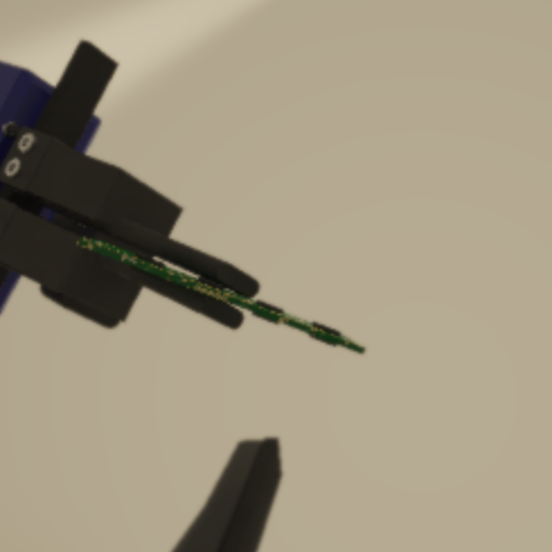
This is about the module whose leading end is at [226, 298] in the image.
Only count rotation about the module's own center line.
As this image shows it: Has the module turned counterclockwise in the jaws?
Yes
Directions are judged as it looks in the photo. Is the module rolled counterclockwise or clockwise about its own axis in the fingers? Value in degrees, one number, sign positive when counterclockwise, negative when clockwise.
+6
